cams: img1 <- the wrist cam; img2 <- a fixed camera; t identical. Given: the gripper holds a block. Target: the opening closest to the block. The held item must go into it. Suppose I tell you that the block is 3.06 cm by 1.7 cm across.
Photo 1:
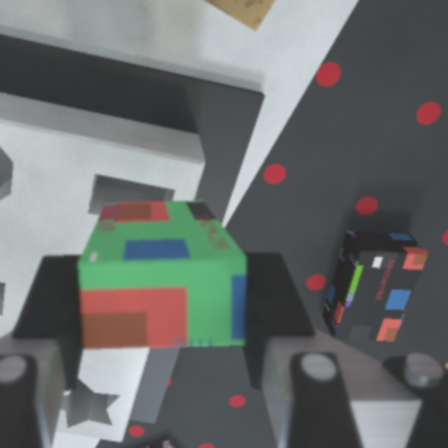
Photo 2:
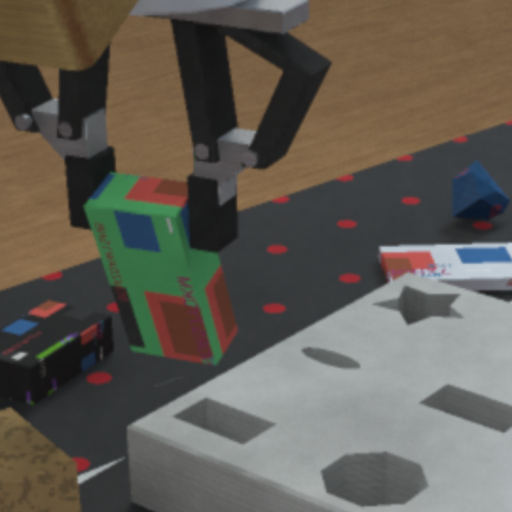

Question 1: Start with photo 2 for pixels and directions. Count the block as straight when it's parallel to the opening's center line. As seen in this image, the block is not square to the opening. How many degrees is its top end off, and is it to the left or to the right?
10 degrees, to the left
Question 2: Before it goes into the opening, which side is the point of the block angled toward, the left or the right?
It's angled toward the right.
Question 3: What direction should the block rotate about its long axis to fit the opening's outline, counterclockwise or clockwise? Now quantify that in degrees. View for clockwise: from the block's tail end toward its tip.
Clockwise, 14 degrees
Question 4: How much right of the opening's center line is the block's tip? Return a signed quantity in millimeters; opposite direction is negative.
-11.8
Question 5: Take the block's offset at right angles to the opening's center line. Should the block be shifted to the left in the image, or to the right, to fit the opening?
It should be shifted to the right.
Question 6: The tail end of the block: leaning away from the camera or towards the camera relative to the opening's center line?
Towards
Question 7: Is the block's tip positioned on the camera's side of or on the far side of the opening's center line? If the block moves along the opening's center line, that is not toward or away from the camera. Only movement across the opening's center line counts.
Camera's side
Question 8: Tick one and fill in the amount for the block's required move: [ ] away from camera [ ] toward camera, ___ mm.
Away from camera, 1.9 mm
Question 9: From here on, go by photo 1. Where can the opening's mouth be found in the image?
[130, 201]
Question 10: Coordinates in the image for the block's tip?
[154, 227]
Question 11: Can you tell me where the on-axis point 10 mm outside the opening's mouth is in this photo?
[129, 214]
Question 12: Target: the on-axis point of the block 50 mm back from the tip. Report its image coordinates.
[161, 286]
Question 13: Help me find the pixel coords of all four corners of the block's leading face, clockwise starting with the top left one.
[107, 204], [200, 201], [201, 250], [108, 253]
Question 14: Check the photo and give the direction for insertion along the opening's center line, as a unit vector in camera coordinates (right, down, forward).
[0.01, -0.43, 0.90]
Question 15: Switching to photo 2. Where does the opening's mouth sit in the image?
[224, 420]
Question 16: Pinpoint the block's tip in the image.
[185, 341]
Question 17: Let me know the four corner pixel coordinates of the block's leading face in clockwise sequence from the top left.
[156, 319], [236, 332], [215, 365], [134, 351]
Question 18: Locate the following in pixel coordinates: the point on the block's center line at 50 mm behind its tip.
[148, 218]
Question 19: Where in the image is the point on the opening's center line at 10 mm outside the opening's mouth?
[223, 394]
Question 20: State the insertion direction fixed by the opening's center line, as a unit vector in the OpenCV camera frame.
[-0.03, 0.85, 0.52]
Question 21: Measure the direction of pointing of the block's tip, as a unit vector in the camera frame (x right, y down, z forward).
[0.13, 0.67, 0.73]
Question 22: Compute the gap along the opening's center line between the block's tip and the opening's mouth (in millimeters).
30.6 mm
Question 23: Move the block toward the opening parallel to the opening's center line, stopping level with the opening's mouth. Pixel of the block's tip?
[189, 424]
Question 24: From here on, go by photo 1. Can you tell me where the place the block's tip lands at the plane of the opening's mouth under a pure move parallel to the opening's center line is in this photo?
[154, 184]
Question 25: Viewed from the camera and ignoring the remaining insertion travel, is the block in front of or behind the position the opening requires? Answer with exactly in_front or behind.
in_front
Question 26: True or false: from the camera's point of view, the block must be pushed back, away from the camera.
True
